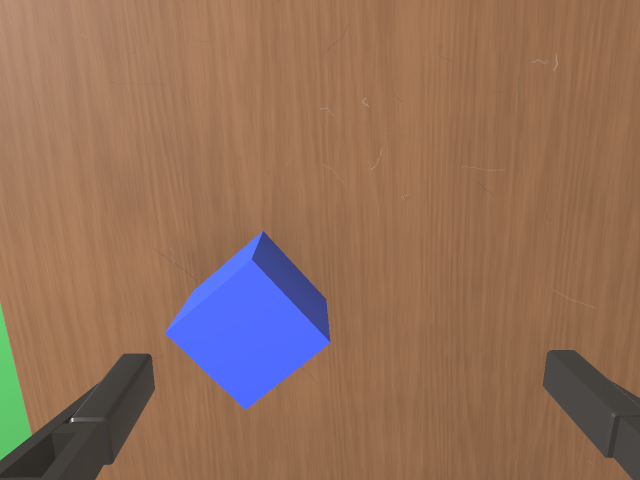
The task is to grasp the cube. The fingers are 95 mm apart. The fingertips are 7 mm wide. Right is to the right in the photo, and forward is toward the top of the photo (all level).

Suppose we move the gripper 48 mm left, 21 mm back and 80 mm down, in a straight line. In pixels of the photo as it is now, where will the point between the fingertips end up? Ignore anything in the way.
[219, 317]

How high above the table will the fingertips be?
73 mm

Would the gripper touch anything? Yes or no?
No
